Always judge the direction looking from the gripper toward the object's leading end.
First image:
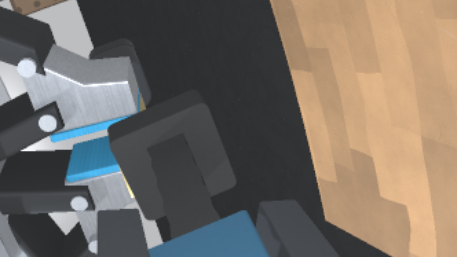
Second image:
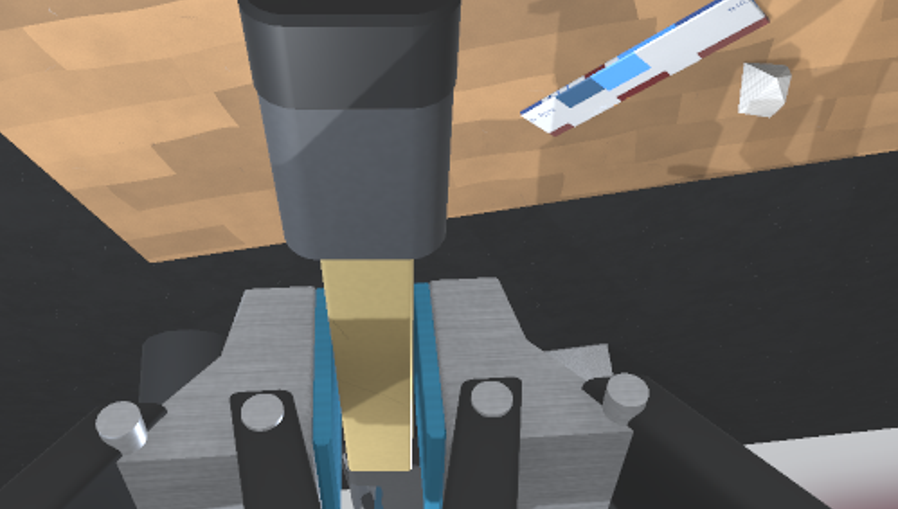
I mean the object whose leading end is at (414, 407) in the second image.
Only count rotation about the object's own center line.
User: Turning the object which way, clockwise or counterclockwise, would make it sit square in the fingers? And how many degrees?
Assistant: 24° clockwise

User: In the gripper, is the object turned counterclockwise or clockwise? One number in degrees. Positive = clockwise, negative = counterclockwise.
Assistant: -24
